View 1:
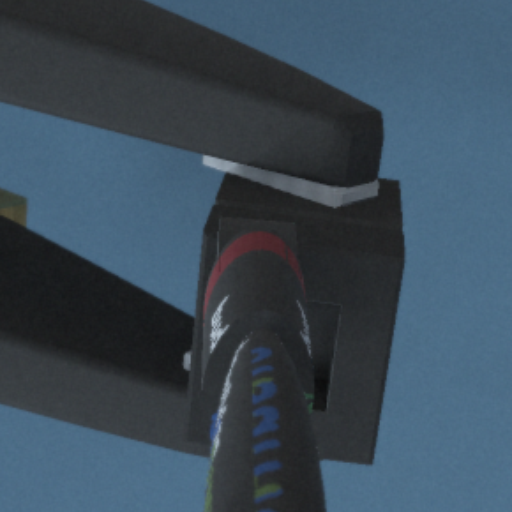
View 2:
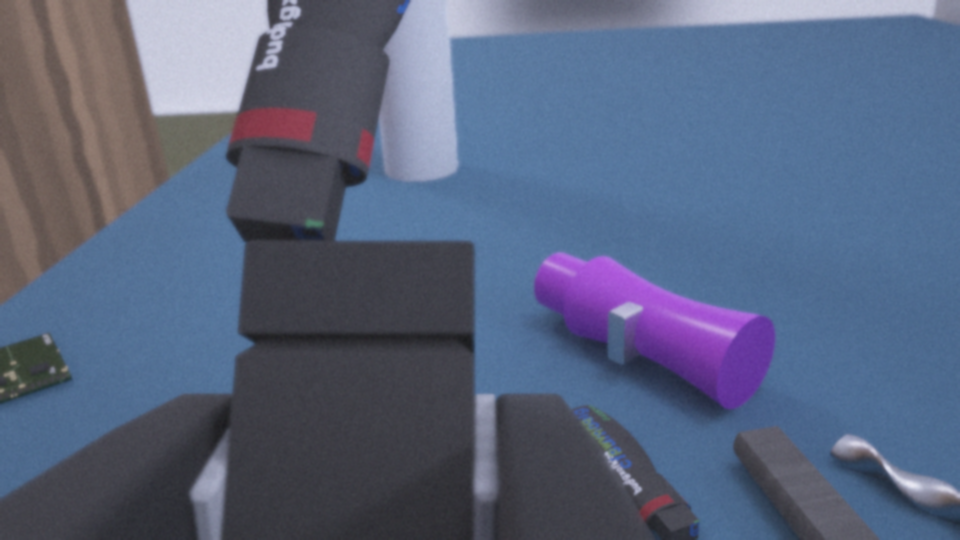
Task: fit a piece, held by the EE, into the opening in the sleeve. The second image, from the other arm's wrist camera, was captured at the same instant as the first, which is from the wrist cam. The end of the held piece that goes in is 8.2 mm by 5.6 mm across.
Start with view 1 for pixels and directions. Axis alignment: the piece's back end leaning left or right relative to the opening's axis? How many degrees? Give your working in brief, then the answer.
Leading end at [253, 266]
20 mm back along its center line: [257, 403]
If it were straight, that would be at [227, 366]
The difference has a component of 36.4 px right
At about 15.87 px/mm, that's 36.4 / 15.87 = 2.3 mm
Its back end leans asin(2.3 / 20) = 7° that way, so its leading end points left
Final answer: Right, 7 degrees

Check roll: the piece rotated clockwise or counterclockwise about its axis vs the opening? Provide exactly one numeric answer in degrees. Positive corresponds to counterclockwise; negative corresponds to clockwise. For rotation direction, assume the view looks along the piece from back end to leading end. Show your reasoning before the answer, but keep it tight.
Across its leading end, its midline runs from [217, 263] to [288, 269]
Matched to the opening, that would run from [217, 263] to [287, 269]
So it's rolled about 1° counterclockwise
Final answer: 1

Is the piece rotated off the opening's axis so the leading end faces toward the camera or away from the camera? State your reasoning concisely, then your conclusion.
Leading end at [253, 266]
20 mm back along its center line: [257, 403]
If it were straight, that would be at [227, 366]
The difference has a component of 32.7 px away from the camera
At about 14.37 px/mm, that's 32.7 / 14.37 = 2.3 mm
Its back end leans asin(2.3 / 20) = 7° that way, so its leading end points toward the camera
Final answer: Toward

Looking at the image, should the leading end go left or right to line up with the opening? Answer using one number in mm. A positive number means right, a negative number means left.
4.2

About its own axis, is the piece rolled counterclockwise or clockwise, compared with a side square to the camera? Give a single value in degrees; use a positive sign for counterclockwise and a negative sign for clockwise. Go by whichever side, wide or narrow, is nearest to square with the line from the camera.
-6

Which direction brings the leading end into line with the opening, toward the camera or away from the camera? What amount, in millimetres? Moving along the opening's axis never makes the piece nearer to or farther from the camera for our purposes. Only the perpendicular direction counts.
Away, 7.3 mm

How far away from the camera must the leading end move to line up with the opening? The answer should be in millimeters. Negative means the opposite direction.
7.3
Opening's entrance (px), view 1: [291, 354]
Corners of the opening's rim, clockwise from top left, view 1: [254, 294], [340, 305], [325, 412], [242, 401]
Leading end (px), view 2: [280, 235]
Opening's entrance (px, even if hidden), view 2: [372, 265]
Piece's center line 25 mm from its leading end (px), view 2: [335, 3]
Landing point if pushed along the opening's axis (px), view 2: [279, 254]
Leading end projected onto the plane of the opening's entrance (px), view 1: [254, 259]

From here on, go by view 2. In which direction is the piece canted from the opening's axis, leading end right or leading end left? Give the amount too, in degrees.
Left, 8 degrees

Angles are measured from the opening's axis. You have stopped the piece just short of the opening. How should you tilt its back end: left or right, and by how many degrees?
Left, 8°
